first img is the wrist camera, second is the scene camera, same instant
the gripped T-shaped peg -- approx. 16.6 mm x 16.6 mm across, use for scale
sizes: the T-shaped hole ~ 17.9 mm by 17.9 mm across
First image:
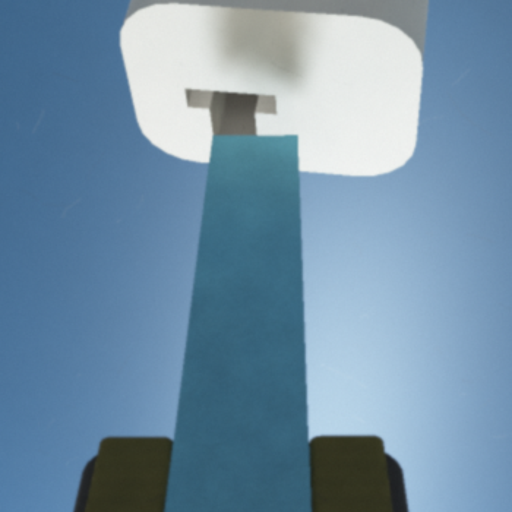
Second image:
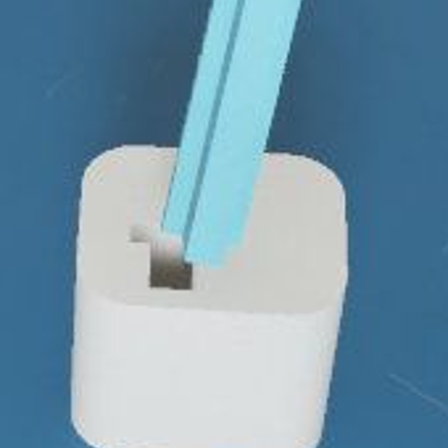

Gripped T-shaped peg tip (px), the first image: (256, 173)
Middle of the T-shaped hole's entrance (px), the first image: (233, 121)
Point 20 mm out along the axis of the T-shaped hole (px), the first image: (215, 202)
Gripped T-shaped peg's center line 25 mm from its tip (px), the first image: (253, 237)
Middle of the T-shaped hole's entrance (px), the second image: (172, 256)
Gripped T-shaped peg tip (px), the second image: (201, 247)
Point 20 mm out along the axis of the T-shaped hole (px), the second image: (177, 192)
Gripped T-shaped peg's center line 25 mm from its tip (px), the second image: (228, 136)
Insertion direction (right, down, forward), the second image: [0.03, 0.69, 0.72]
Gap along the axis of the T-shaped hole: 0.009 m
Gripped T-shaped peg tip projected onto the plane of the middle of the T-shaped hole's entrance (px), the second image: (199, 275)
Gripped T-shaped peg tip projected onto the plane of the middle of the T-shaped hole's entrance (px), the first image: (262, 139)

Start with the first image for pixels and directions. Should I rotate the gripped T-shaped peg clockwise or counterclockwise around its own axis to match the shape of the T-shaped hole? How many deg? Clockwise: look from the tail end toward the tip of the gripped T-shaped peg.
0°

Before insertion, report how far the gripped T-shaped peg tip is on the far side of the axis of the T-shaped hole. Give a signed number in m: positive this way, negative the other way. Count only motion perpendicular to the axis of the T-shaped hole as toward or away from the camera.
0.004

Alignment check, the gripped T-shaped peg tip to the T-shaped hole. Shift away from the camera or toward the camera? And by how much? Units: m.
0.004 m toward

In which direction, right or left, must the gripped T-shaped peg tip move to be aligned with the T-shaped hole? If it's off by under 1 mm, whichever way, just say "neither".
Left

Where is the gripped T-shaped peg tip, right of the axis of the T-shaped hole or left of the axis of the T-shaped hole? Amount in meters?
0.006 m right

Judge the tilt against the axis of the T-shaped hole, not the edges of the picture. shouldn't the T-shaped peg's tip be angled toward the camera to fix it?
yes

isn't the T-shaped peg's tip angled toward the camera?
no

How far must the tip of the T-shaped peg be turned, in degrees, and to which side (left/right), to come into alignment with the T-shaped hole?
4 degrees, right

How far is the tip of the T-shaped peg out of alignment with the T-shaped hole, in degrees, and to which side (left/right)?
4 degrees, left

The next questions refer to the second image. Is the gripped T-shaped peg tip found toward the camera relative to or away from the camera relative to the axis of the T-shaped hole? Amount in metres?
0.004 m toward

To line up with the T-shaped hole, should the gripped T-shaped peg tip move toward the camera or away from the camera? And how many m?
0.004 m away
